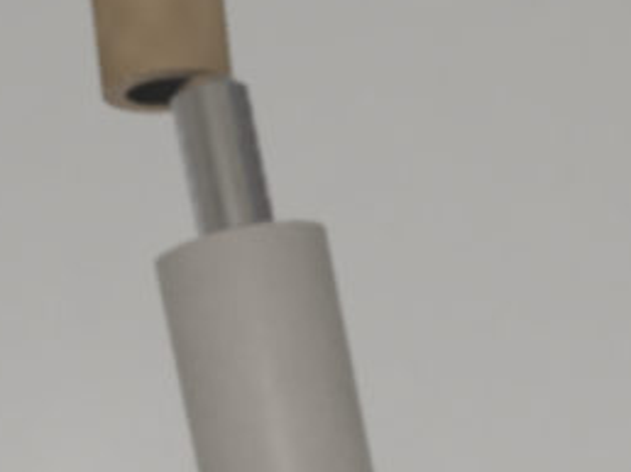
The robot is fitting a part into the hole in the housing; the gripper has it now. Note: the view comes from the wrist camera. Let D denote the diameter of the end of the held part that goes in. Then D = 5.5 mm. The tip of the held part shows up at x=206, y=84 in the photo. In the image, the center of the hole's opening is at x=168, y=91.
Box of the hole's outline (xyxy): [124, 76, 211, 106]
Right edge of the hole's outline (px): x=211, y=87
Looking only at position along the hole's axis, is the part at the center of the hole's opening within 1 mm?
Yes
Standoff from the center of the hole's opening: 1 mm
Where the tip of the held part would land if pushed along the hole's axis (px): x=205, y=72
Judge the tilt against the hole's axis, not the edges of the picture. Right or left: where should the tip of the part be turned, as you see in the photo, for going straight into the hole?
right
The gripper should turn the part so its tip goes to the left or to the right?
So the tip goes to the right.
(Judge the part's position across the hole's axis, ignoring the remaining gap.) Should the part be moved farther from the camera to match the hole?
Yes
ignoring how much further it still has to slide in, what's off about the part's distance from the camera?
it's too close
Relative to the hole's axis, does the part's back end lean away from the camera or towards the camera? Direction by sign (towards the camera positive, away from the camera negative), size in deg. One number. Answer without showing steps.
0
